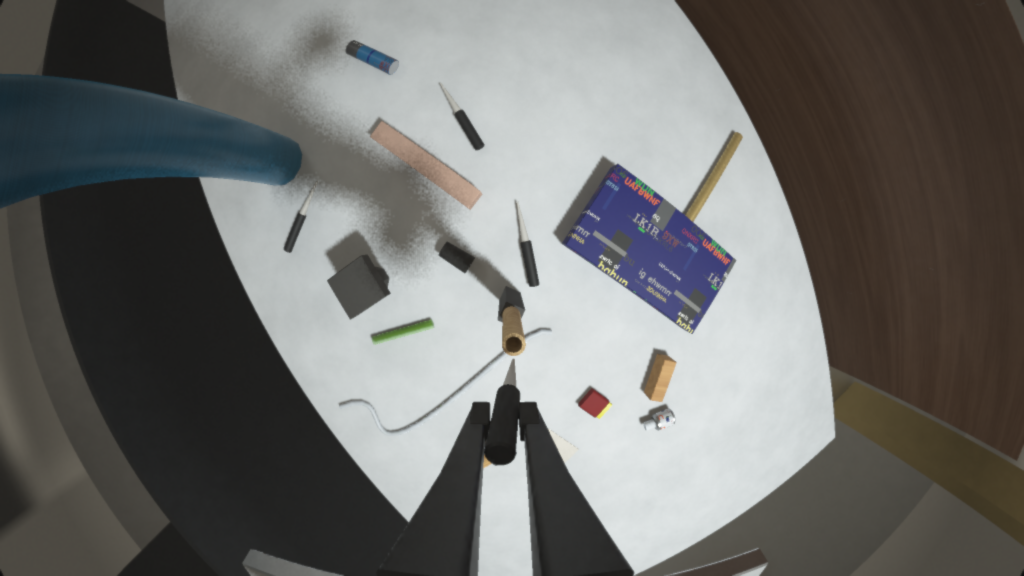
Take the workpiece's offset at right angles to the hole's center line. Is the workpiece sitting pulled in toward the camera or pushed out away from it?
Pushed out away from the camera, 7 mm.
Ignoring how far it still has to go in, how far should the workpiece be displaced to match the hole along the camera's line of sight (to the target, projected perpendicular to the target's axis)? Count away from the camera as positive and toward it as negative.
-7 mm
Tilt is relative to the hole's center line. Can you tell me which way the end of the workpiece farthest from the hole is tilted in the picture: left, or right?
Left
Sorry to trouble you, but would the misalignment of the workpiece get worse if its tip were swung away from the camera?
No
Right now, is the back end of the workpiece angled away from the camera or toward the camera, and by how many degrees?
Away from the camera, 4 degrees
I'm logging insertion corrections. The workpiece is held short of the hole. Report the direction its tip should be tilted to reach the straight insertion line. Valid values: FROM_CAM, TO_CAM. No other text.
FROM_CAM
